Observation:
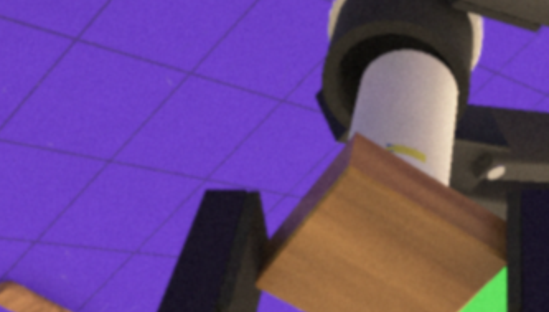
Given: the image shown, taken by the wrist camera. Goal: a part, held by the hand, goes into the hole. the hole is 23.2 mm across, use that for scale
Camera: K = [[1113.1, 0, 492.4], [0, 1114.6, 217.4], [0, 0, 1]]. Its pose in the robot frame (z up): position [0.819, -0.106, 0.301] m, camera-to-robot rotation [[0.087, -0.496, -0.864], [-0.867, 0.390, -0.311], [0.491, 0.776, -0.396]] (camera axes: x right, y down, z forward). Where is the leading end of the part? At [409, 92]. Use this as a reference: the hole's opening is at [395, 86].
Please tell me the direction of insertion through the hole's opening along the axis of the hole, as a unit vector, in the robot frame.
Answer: [-0.35, -0.51, -0.78]
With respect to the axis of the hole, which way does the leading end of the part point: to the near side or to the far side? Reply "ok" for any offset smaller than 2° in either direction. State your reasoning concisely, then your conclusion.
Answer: If it were straight, the part would be seen about 33° from end-on
It's seen about 33° from end-on
Its rear end leans 33 - 33 = 0°
So: ok
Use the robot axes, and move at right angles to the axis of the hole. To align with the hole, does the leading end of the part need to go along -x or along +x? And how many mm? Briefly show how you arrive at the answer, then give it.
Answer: Move right ≈ -2.7 mm, along [-0.09, -0.81, 0.57]
Move to the far side ≈ 0.6 mm, along [-0.93, 0.27, 0.24]
x: -2.7 × -0.09 + 0.6 × -0.93 = -0.3 mm
So: -x, 0.3 mm
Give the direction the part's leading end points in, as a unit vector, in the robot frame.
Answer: [-0.35, -0.51, -0.78]
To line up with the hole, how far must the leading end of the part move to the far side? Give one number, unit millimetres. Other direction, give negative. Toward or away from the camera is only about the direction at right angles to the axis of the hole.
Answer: 0.6
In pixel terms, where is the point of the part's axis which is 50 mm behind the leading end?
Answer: [380, 268]
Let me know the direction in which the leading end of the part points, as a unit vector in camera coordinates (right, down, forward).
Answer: [0.03, -0.63, 0.78]
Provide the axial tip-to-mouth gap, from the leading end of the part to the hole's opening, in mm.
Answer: 2.1 mm
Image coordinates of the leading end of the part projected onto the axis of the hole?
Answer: [394, 92]
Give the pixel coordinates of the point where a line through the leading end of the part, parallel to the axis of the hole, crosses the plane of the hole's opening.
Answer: [410, 86]
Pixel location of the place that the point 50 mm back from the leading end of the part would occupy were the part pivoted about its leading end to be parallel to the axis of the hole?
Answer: [380, 268]
